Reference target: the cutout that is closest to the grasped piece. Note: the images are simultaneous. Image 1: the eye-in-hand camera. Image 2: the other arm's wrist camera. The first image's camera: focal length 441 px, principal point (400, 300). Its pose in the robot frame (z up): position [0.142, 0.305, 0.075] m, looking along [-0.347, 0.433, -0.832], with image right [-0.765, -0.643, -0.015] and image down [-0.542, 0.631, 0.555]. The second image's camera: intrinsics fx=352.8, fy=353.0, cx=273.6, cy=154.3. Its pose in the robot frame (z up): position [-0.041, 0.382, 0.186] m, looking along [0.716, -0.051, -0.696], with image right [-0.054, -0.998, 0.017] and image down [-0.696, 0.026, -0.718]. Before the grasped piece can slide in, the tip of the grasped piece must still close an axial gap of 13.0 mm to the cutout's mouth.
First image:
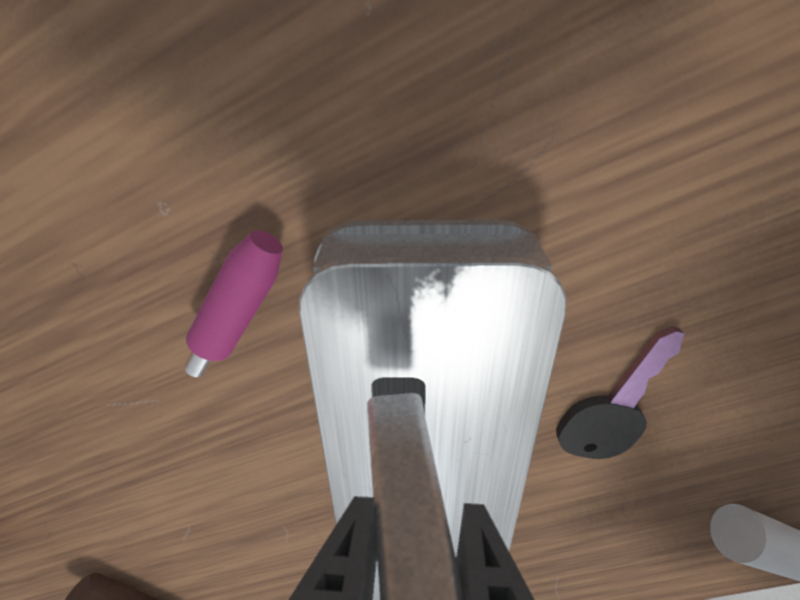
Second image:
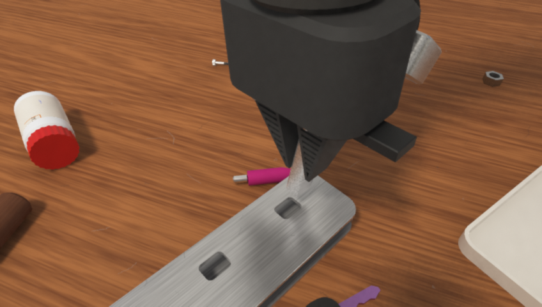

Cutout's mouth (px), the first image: (398, 403)
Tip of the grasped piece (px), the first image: (394, 422)
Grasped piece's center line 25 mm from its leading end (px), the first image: (413, 556)
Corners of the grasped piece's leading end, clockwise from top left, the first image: (366, 397), (421, 392), (420, 445), (369, 450)
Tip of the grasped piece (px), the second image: (298, 186)
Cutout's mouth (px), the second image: (288, 207)
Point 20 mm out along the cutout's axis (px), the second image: (289, 187)
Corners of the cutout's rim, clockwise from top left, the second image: (272, 209), (290, 195), (303, 206), (285, 220)
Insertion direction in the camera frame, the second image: [-0.02, 0.72, 0.70]
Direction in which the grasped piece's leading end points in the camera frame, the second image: [-0.13, 0.66, 0.74]
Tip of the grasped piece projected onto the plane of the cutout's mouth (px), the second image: (297, 199)
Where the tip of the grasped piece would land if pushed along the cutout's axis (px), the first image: (396, 374)
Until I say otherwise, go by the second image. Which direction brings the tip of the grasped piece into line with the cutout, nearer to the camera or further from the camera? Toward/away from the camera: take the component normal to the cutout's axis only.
Nearer
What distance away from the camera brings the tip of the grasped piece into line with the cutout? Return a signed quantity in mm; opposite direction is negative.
-7.1
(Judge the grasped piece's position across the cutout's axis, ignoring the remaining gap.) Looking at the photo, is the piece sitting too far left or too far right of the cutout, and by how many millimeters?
Too far right, 5.4 mm
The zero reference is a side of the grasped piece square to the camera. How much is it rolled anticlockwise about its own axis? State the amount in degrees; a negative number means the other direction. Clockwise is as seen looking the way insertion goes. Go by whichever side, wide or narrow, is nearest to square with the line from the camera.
-31
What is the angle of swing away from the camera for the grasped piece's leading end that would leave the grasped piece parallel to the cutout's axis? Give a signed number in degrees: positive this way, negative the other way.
-3
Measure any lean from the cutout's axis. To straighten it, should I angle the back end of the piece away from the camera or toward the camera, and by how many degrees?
Away from the camera, 3 degrees
